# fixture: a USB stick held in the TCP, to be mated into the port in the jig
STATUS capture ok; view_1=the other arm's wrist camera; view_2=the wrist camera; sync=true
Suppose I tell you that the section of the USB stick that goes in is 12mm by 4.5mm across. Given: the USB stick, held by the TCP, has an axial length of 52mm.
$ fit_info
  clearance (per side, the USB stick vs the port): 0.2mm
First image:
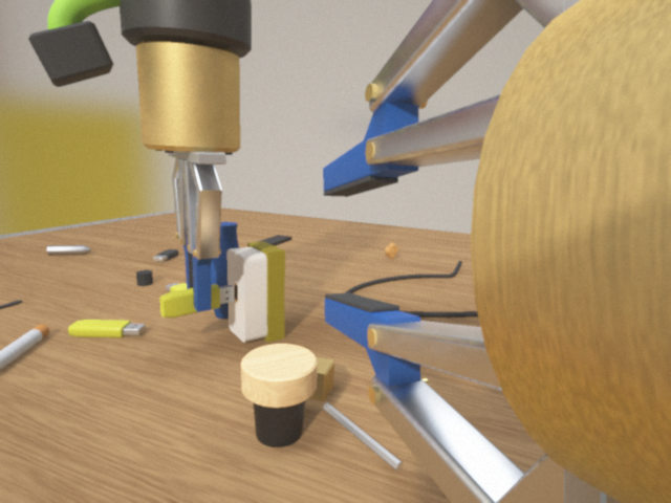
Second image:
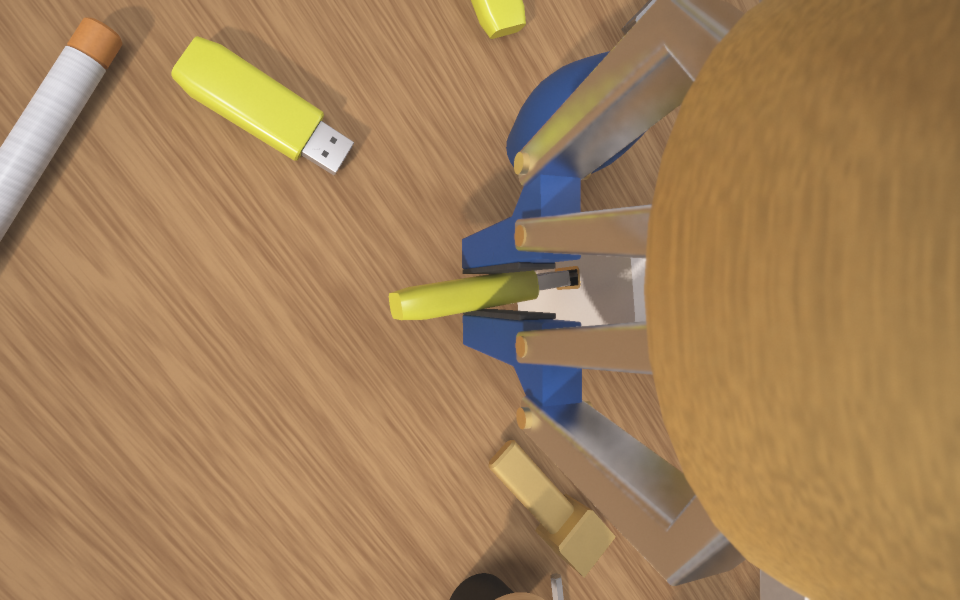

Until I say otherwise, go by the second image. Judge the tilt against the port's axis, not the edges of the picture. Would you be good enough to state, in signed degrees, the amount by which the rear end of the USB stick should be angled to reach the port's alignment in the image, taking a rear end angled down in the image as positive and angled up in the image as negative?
-5°
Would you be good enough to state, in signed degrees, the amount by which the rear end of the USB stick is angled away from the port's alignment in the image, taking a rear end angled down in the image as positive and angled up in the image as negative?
+5°
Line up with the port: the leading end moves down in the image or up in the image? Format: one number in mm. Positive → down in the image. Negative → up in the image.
0
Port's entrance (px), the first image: (236, 292)
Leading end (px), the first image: (232, 292)
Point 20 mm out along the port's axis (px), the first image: (210, 296)
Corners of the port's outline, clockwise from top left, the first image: (234, 283), (237, 285), (237, 301), (235, 299)
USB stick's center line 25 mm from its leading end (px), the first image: (200, 299)
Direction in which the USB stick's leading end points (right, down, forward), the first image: [0.76, -0.12, 0.63]
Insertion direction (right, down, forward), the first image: [0.81, -0.10, 0.57]
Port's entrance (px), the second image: (567, 278)
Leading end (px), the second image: (559, 278)
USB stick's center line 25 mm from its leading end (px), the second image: (485, 290)
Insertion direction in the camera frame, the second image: [0.92, -0.08, 0.37]
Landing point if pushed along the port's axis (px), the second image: (566, 277)
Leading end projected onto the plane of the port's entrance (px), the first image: (236, 292)
